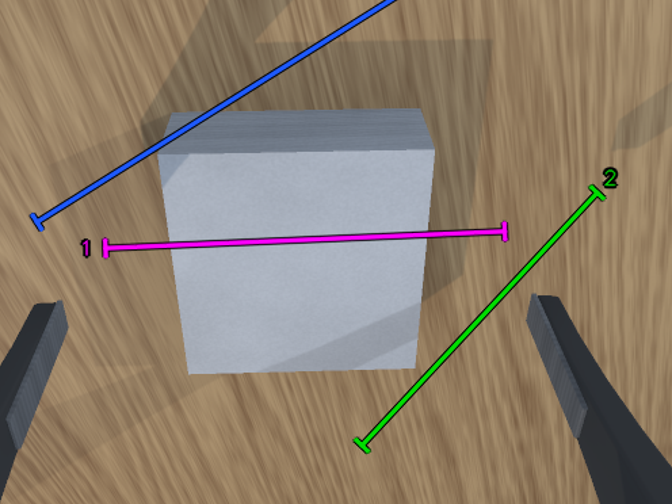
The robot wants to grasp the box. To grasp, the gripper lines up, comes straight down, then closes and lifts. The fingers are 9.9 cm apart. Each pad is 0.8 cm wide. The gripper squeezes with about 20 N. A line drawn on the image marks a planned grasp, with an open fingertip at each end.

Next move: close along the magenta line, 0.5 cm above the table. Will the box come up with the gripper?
Yes
